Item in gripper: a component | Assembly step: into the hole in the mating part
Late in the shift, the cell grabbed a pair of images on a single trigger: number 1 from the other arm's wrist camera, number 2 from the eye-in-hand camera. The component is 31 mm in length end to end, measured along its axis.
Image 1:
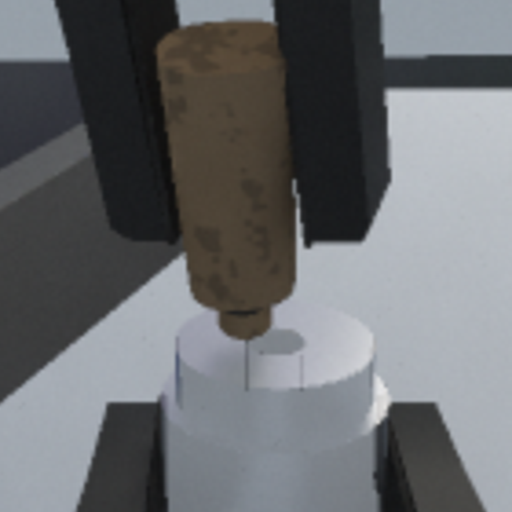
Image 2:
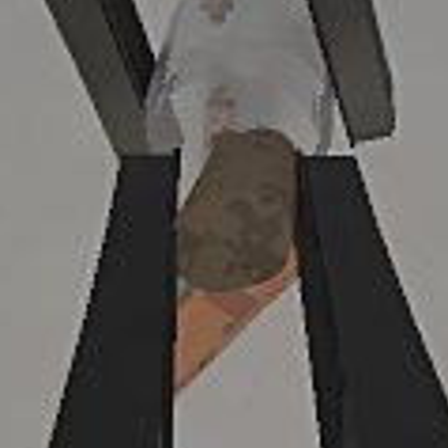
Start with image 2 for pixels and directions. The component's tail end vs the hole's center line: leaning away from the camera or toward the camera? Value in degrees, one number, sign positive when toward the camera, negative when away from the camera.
16
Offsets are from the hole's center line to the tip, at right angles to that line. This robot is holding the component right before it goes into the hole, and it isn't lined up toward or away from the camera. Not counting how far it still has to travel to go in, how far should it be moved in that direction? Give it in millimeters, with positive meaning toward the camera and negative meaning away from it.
-1.2 mm
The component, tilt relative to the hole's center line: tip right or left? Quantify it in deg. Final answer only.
Right, 3 degrees
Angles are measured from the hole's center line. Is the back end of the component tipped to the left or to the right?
left
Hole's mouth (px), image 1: (275, 341)
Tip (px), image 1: (245, 322)
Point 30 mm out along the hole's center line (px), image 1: (279, 39)
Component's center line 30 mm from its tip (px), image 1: (225, 53)
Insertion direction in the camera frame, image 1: [0.00, 0.93, 0.36]
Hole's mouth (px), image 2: (234, 148)
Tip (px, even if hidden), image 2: (257, 152)
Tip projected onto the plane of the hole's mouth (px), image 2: (258, 143)
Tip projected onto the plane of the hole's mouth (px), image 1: (245, 341)
